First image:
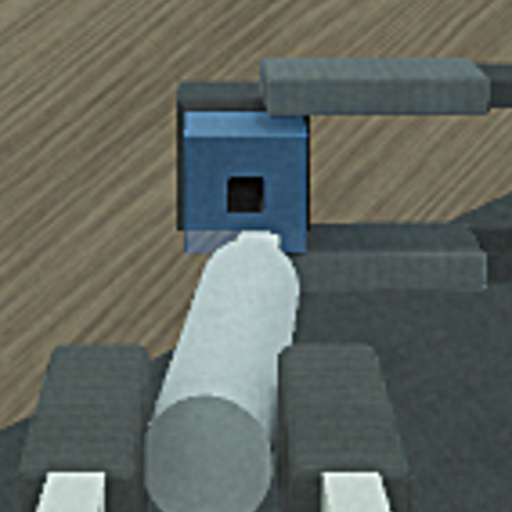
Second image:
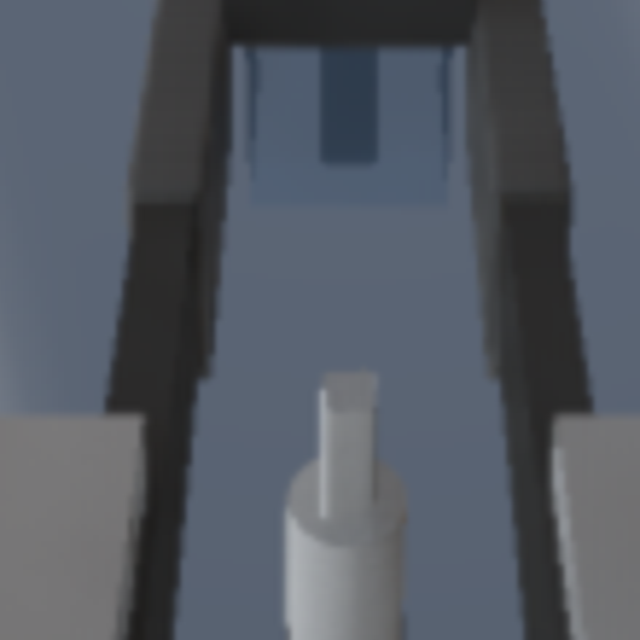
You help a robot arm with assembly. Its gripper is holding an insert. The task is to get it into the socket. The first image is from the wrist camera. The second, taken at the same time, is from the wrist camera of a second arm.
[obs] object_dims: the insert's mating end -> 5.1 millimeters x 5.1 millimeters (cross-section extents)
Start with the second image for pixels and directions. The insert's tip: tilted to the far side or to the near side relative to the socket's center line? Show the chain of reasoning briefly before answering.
Tip at [349, 391]
30 mm back along its center line: [346, 583]
If it were straight, that would be at [349, 606]
The difference has a component of 22.5 px to the far side
At about 8.04 px/mm, that's 22.5 / 8.04 = 2.8 mm
Its rear end leans asin(2.8 / 30) = 5° that way, so its tip points to the near side
Final answer: Near side

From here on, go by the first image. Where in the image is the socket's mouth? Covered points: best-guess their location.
[245, 195]

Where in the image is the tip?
[259, 252]

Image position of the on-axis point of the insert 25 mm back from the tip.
[243, 312]

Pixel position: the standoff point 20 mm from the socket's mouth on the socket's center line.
[248, 232]

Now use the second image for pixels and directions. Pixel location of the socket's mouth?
[349, 146]

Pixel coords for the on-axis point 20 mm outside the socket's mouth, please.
[349, 313]

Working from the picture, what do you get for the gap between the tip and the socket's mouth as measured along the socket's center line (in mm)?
28.9 mm

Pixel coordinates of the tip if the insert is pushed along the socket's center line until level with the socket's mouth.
[349, 154]

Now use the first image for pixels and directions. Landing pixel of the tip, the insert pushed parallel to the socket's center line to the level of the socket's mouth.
[253, 195]

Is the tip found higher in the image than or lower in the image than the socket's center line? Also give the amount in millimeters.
0.0 mm
